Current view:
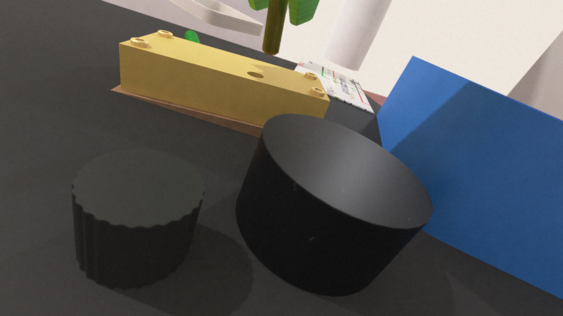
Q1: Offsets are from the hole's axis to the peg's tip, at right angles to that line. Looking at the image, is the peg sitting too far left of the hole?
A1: No

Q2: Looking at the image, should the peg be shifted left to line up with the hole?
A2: Yes

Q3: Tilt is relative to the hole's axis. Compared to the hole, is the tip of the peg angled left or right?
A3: Right.

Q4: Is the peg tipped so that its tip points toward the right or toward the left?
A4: Its tip points toward the right.
